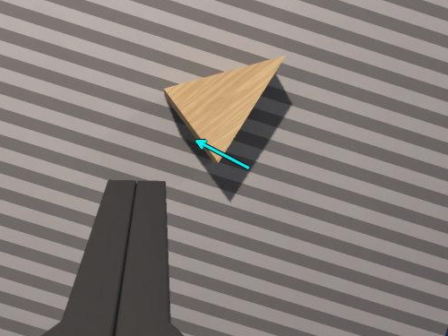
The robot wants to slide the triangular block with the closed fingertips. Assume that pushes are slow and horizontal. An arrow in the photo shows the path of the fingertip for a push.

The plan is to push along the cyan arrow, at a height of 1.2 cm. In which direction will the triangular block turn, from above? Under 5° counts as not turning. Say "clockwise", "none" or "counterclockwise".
clockwise
